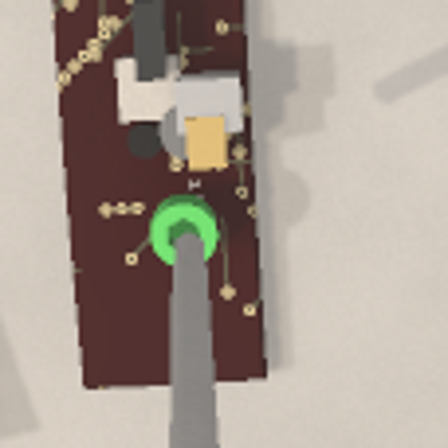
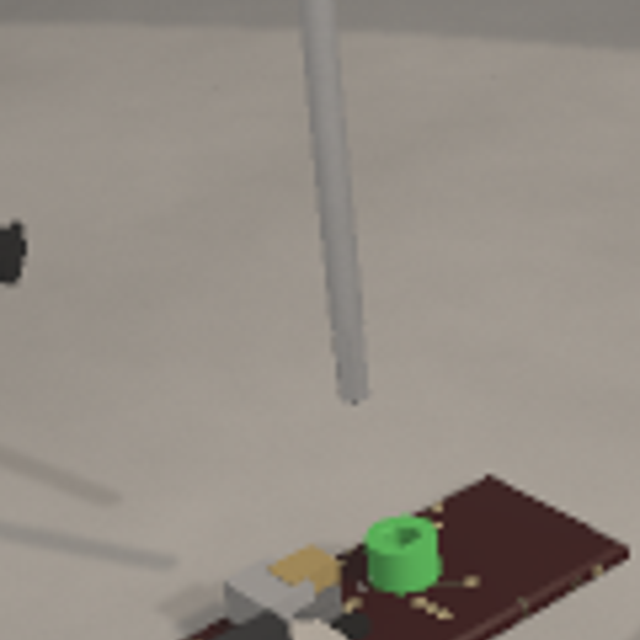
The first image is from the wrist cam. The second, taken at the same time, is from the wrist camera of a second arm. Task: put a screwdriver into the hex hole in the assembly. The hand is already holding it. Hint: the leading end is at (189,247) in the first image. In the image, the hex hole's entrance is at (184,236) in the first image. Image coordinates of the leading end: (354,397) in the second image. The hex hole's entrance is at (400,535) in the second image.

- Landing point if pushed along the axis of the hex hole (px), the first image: (188,204)
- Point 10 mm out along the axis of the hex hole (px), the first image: (184,256)
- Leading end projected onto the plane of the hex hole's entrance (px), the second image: (369,546)
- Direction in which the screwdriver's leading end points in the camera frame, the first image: [-0.12, -0.02, 0.99]
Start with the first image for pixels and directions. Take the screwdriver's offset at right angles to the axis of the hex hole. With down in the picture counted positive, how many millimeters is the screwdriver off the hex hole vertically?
-4.4 mm
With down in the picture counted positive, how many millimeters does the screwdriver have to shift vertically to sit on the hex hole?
4.4 mm
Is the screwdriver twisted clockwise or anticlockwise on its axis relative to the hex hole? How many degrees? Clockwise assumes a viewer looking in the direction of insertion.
Can't tell exactly from this view: somewhere between 26 degrees clockwise and 7 degrees anticlockwise. I'd look again from closer, or from another side.
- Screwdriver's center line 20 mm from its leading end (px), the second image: (339,245)
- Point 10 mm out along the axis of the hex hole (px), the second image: (394,466)
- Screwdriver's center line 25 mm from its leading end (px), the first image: (190,311)
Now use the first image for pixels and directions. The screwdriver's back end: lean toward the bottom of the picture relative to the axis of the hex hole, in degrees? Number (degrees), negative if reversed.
0
